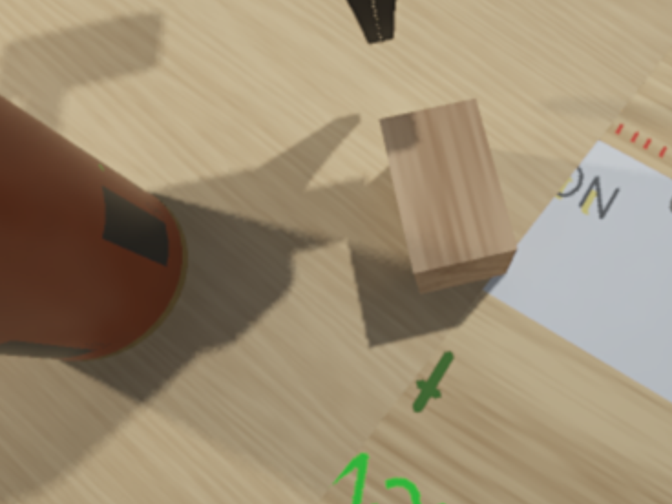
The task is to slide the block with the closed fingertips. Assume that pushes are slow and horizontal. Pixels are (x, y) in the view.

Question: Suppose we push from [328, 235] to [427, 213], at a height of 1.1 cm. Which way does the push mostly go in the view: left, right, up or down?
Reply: right

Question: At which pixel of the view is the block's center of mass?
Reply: [446, 201]

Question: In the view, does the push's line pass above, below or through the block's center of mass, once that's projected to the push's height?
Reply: Through it

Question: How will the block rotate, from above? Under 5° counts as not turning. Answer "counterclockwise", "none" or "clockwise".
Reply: none
